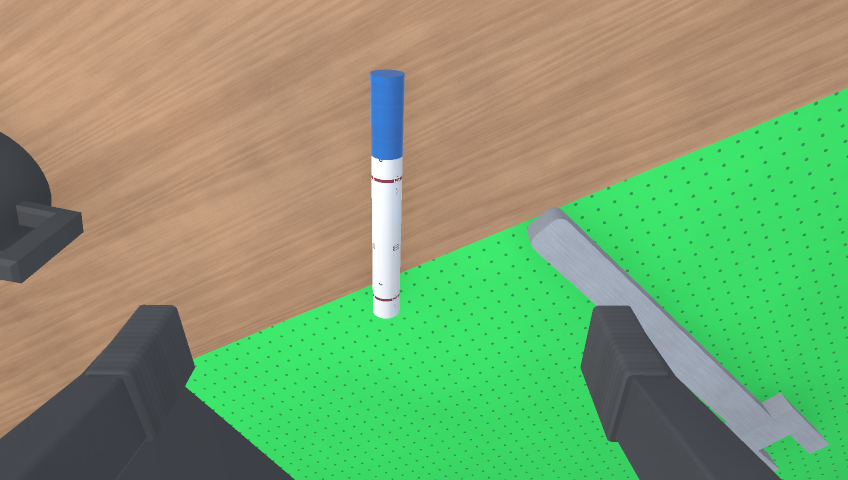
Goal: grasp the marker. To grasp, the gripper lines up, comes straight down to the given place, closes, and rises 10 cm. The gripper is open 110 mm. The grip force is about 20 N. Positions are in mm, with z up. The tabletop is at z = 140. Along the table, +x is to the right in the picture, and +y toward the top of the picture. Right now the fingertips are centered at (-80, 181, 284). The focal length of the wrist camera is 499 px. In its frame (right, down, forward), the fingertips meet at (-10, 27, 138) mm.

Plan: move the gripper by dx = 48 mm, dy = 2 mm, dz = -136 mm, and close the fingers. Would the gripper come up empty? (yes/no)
yes

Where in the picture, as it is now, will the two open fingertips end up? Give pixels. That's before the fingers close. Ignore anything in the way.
(389, 154) and (605, 154)

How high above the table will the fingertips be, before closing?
7 mm

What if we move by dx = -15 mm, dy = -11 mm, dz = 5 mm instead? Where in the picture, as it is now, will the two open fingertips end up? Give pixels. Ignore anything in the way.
(136, 379) and (531, 380)

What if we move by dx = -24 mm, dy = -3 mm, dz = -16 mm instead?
(133, 309) and (493, 309)

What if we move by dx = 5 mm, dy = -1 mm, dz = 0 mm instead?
(207, 341) and (604, 341)

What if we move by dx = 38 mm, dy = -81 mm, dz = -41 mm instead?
(359, 419) and (616, 419)

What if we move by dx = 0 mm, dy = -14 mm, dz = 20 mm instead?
(167, 435) and (599, 435)

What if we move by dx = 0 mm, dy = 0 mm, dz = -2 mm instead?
(189, 333) and (584, 334)

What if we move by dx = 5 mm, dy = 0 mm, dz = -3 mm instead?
(211, 330) and (602, 331)
